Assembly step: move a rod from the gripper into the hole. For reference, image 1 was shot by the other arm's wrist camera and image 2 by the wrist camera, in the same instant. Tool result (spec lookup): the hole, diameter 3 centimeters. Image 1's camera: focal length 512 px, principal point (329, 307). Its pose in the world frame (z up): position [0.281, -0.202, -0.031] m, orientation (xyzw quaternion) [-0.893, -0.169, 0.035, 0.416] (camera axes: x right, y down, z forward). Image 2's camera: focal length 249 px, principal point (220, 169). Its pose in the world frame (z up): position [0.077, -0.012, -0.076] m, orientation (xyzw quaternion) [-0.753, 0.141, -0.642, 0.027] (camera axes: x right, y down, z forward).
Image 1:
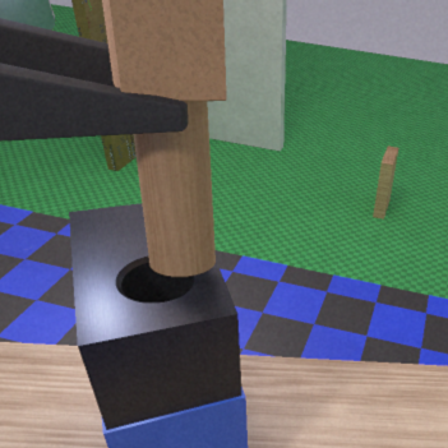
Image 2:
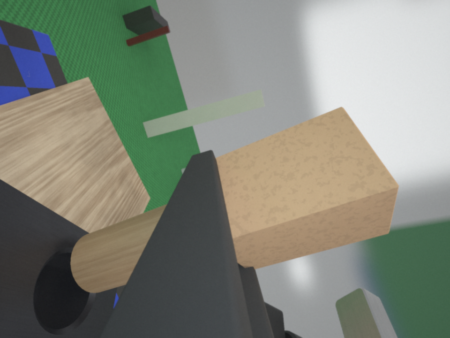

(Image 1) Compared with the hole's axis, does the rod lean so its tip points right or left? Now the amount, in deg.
2° left

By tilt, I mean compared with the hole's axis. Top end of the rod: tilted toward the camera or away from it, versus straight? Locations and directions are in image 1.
Away

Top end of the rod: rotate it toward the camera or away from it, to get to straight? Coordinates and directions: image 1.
Toward
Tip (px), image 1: (183, 261)
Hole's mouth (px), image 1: (157, 277)
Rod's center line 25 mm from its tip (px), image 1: (178, 204)
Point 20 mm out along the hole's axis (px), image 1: (150, 237)
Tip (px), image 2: (96, 261)
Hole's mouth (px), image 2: (69, 287)
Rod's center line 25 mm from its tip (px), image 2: (140, 246)
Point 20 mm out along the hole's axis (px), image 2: (110, 281)
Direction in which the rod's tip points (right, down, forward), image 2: [-0.90, 0.35, 0.25]
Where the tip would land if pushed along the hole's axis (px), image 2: (81, 264)
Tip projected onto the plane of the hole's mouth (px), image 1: (185, 276)
